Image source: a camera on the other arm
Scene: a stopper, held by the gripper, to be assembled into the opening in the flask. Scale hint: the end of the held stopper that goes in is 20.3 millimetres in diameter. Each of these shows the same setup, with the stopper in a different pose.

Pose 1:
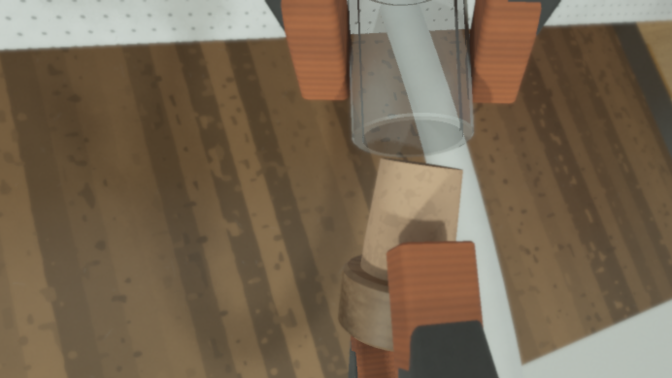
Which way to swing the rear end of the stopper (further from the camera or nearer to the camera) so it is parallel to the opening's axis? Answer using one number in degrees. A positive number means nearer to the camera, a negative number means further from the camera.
18.0

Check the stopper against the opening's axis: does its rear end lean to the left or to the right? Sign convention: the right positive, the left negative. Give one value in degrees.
-11.0

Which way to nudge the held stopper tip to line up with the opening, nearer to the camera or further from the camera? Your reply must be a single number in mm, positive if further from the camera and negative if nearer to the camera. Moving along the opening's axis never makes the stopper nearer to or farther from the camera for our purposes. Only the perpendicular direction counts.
-1.5

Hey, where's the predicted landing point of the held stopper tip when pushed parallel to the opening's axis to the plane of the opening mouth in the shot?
(420, 141)

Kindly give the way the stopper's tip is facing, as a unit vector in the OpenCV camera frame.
[0.14, -0.95, -0.28]

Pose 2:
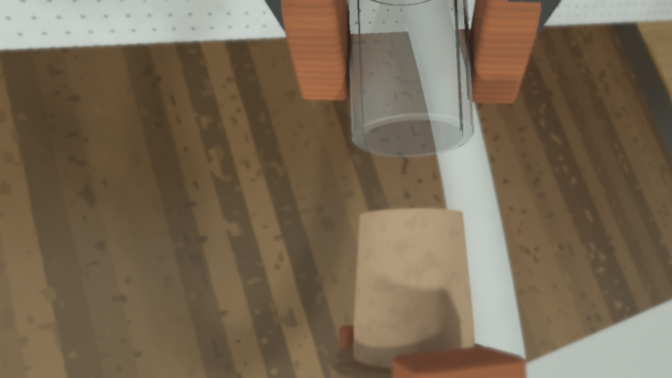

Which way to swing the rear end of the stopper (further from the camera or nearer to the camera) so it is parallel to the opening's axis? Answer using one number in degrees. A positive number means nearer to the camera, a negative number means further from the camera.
3.0

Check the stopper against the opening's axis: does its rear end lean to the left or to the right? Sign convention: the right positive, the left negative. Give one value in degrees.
-1.1

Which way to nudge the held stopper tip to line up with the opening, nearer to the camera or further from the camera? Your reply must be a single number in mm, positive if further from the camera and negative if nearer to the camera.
14.0

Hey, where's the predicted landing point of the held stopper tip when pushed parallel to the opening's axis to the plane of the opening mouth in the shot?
(406, 112)

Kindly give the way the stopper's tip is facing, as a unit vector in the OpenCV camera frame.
[-0.02, -1.00, -0.01]

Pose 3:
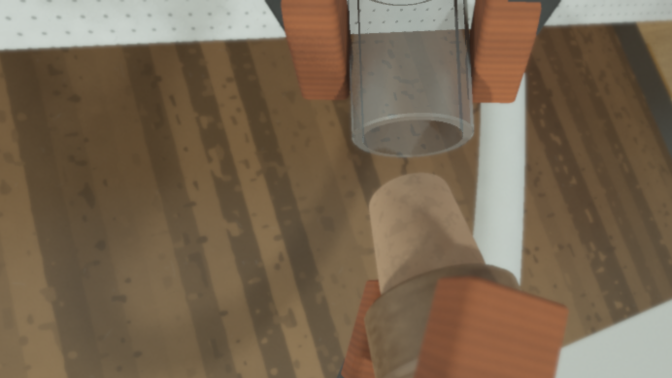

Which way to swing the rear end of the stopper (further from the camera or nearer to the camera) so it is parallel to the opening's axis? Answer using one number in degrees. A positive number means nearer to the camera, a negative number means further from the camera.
-26.4

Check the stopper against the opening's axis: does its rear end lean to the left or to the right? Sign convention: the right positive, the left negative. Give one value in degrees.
11.8

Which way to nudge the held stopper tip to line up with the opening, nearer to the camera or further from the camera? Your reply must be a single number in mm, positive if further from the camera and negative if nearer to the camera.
-2.3

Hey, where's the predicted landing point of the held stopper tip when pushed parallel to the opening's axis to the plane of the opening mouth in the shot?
(407, 143)

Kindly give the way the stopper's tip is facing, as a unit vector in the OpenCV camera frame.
[-0.22, -0.85, 0.48]

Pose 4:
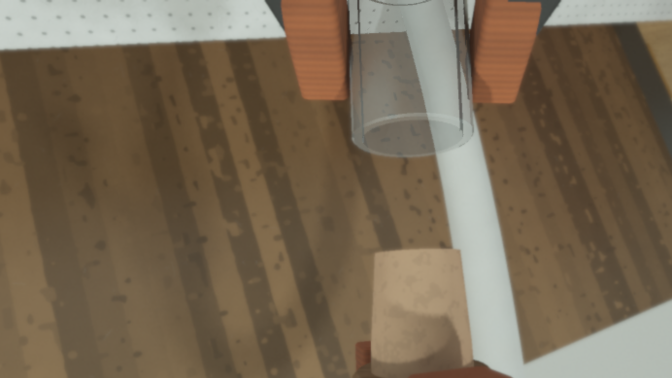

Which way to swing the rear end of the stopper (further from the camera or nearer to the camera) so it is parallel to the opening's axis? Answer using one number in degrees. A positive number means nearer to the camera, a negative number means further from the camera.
0.0

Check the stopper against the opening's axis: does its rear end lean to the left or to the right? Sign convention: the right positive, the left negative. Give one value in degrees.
0.0

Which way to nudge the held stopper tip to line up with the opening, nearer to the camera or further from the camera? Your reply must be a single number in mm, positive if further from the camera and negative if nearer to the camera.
0.0

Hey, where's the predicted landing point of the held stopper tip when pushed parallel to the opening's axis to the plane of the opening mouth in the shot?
(412, 139)

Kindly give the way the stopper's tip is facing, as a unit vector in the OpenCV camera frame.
[-0.04, -1.00, 0.04]

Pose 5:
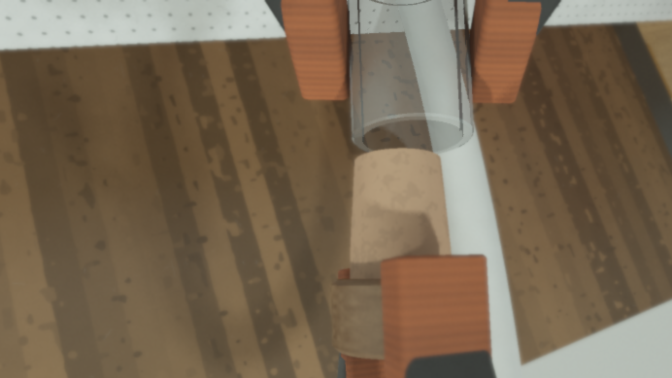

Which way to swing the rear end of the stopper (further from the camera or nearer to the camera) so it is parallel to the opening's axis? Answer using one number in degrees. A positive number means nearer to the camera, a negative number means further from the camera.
1.3

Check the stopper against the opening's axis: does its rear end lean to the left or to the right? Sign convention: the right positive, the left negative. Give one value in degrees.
-0.5

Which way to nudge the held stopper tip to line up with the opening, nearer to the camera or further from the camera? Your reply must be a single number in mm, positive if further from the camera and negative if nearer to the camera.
1.4

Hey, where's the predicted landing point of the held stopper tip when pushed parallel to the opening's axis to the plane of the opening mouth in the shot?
(396, 138)

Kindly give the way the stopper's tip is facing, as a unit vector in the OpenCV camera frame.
[-0.03, -1.00, 0.02]

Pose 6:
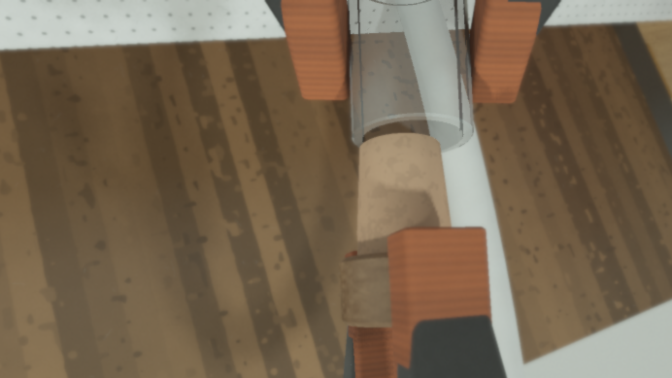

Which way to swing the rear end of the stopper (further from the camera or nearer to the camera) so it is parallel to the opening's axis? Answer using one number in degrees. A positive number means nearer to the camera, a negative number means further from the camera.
-0.6

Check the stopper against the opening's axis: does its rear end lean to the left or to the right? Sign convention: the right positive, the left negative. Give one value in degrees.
0.8

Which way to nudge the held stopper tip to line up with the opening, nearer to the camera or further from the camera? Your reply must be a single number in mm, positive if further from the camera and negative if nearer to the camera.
-4.1

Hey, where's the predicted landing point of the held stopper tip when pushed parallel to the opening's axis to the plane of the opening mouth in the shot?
(399, 146)

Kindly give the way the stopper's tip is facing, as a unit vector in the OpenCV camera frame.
[-0.05, -1.00, 0.05]

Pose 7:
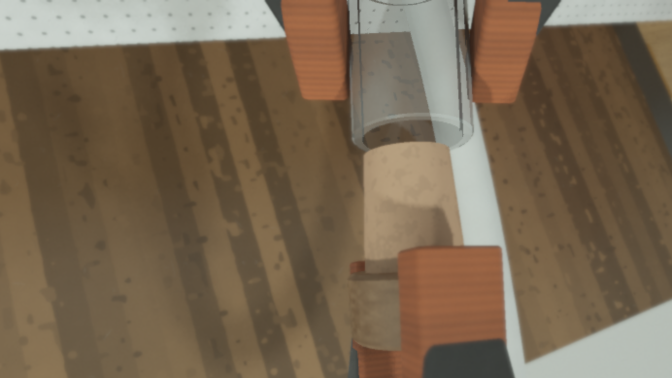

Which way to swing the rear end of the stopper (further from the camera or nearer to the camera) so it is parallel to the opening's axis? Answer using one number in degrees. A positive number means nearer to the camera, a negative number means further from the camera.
4.2

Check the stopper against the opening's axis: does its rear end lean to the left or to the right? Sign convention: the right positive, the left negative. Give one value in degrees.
2.1

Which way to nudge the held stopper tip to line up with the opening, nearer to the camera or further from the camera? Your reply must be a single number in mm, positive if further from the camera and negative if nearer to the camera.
1.1

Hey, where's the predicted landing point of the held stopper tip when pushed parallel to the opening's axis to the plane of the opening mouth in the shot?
(405, 138)

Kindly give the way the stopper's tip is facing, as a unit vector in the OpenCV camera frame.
[-0.08, -1.00, -0.03]

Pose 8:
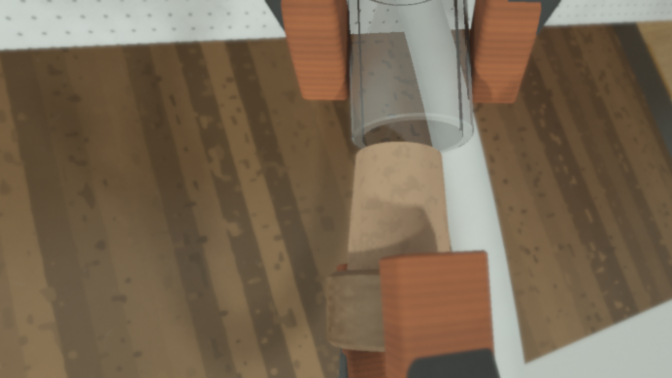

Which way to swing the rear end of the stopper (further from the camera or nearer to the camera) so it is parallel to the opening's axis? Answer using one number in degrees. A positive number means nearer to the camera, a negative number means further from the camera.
-2.1

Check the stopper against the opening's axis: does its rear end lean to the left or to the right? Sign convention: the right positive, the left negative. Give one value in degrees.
-2.1

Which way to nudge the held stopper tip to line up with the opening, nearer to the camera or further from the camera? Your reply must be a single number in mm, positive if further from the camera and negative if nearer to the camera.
1.1

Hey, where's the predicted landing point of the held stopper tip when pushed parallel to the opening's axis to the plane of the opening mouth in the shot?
(398, 138)

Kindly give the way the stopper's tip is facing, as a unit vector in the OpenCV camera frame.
[0.00, -1.00, 0.08]
